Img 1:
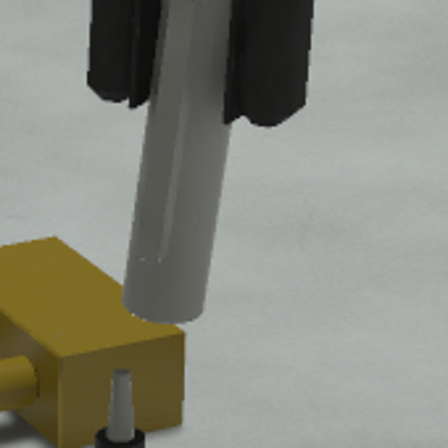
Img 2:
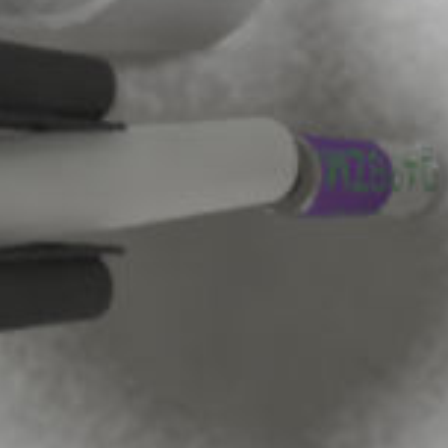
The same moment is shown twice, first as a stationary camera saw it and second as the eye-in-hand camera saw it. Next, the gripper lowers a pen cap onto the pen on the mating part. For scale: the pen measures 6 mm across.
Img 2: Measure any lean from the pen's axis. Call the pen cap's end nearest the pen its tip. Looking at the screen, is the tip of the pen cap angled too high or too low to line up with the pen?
Too high

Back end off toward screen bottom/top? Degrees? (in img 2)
Toward screen bottom, 6°

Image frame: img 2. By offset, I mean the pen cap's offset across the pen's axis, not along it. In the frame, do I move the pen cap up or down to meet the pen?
down

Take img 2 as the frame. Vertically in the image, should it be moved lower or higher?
Lower

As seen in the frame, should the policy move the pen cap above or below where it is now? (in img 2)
Below

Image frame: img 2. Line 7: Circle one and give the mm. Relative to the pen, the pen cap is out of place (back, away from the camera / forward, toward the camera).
Forward, toward the camera, 13.8 mm

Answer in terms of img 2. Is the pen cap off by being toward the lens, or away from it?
Toward the lens, 13.8 mm.

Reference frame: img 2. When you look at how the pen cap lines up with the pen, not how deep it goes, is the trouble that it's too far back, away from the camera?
No
